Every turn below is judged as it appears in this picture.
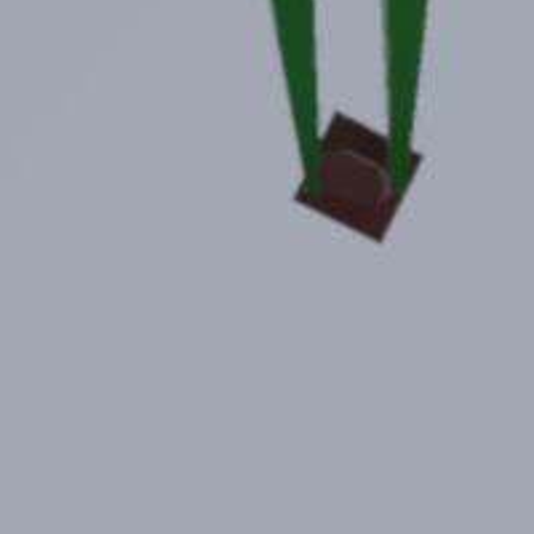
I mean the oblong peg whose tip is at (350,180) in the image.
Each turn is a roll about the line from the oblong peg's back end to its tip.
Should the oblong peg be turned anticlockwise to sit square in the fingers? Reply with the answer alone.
Yes
